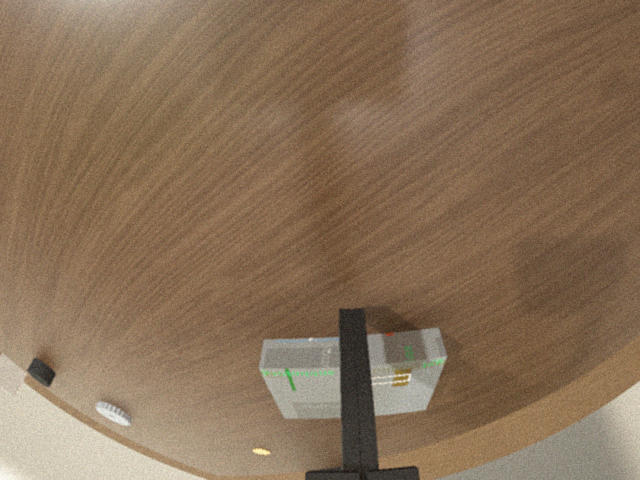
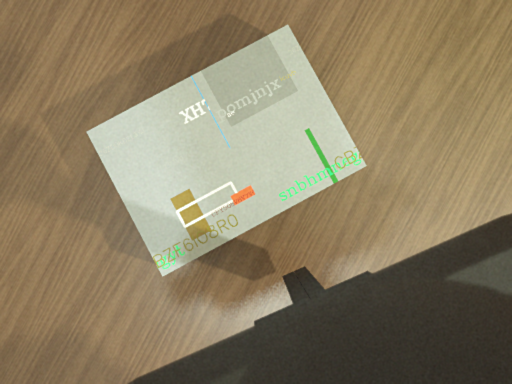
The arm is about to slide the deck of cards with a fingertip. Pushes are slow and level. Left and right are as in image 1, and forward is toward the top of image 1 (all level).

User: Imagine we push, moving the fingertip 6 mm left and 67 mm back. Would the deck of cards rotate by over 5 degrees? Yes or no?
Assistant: Yes
